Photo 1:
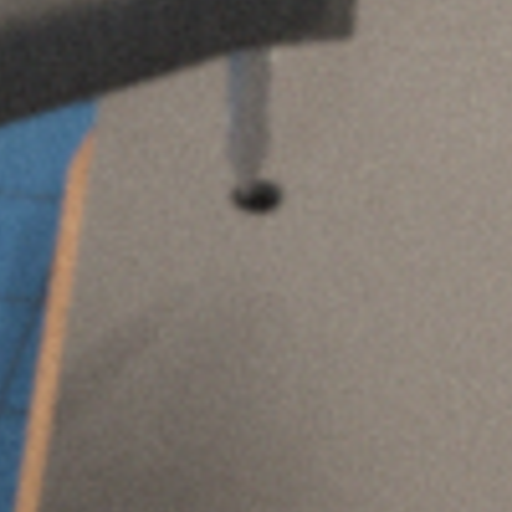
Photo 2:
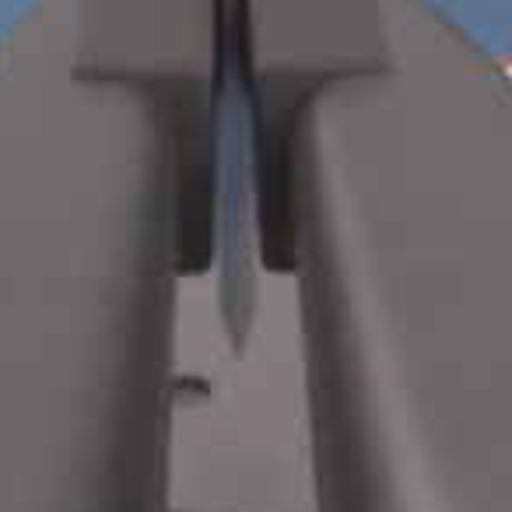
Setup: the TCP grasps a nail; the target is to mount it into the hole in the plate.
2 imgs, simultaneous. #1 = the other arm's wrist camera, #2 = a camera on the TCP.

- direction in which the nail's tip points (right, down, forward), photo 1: [-0.12, 0.68, 0.73]
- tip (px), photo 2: (238, 357)

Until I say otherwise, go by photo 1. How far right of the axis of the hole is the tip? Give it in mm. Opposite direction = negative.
-1.0
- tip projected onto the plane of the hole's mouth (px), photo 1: (243, 236)
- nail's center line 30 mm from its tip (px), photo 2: (231, 23)
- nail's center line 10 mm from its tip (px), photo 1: (248, 101)
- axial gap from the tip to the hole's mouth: 4.6 mm

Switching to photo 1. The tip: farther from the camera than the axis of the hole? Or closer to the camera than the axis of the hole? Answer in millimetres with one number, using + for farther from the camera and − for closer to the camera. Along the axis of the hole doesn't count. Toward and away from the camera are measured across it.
-4.8

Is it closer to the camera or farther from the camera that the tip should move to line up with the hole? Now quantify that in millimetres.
farther, 4.8 mm
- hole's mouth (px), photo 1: (257, 196)
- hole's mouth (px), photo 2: (187, 390)
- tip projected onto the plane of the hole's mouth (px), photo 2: (240, 405)
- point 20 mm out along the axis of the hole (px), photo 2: (180, 178)
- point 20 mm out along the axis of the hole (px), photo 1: (265, 7)
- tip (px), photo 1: (244, 195)
